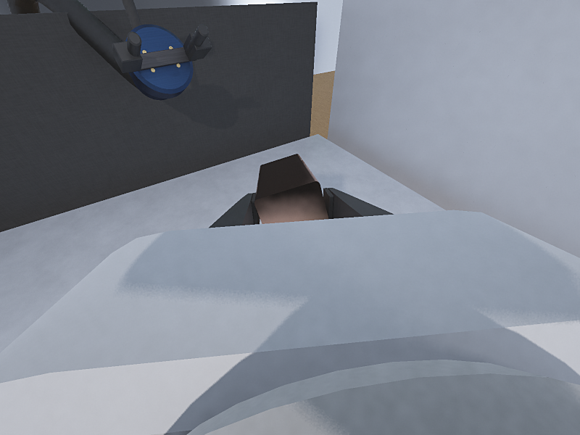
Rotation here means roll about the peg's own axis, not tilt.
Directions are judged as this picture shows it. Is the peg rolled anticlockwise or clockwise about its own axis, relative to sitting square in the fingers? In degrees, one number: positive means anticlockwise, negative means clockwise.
14
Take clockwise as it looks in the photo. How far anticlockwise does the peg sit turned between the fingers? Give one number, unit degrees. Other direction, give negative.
14
